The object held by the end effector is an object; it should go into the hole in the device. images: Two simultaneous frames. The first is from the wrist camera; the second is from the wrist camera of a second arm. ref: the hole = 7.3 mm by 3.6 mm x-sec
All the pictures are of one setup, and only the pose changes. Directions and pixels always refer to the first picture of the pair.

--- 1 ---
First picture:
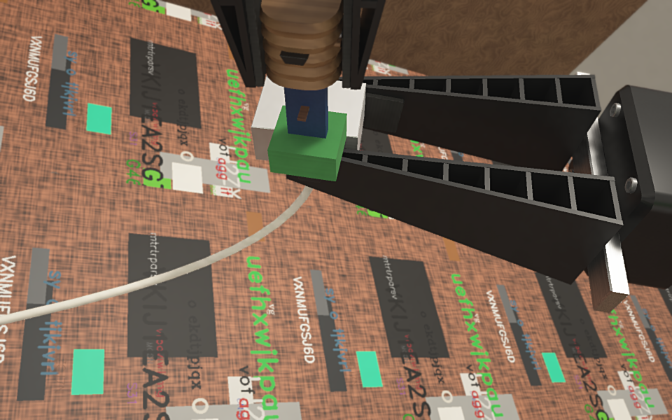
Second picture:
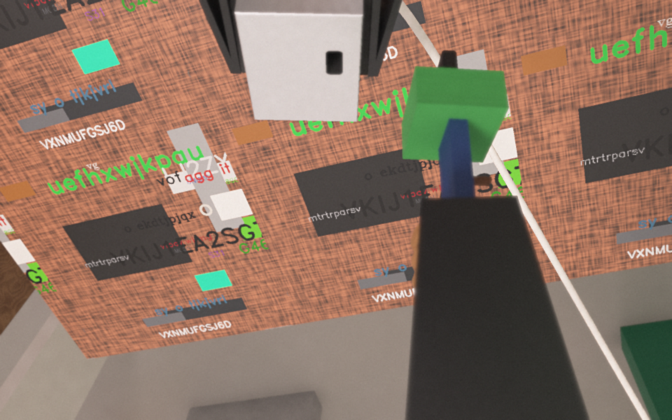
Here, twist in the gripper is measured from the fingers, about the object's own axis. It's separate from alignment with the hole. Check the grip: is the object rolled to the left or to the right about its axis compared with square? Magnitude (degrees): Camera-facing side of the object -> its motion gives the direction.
left, 9°

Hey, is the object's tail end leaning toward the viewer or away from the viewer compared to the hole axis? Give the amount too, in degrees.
0°

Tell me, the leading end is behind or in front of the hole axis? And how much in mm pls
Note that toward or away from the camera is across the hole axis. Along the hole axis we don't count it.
in front, 25 mm

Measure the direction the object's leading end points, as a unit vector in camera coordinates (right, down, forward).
[0.00, 0.60, 0.80]

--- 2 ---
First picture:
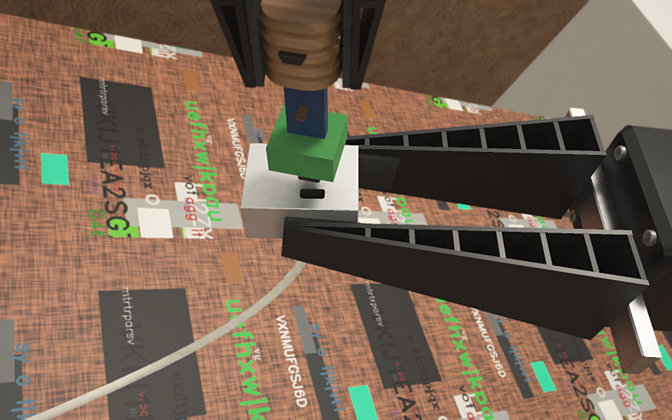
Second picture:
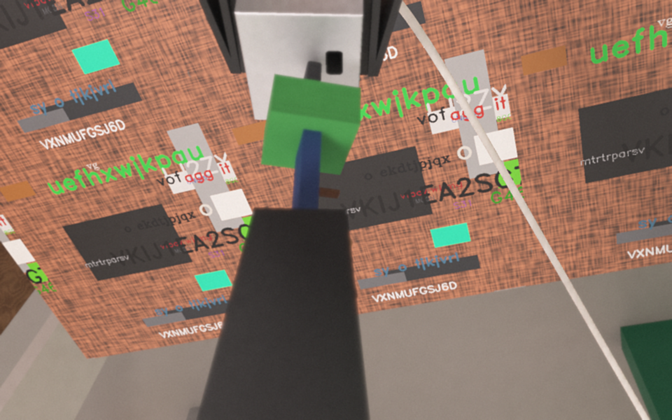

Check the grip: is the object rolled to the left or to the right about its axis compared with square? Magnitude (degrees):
left, 12°

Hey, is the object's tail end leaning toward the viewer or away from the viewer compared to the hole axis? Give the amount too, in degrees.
0°

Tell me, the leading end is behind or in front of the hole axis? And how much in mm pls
behind, 5 mm

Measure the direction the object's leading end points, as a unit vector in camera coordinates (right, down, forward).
[-0.01, 0.60, 0.80]

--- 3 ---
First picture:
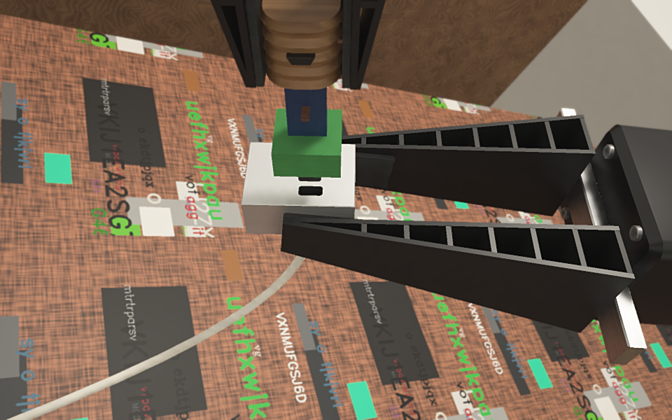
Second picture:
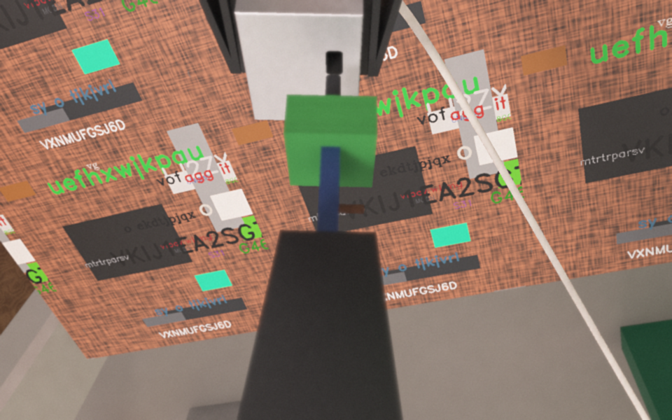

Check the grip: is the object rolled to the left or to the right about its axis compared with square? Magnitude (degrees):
0°

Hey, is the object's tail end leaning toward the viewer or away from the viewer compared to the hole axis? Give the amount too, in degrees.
0°

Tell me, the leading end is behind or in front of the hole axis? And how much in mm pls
0 mm

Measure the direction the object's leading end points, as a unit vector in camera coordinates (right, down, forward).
[0.00, 0.60, 0.80]
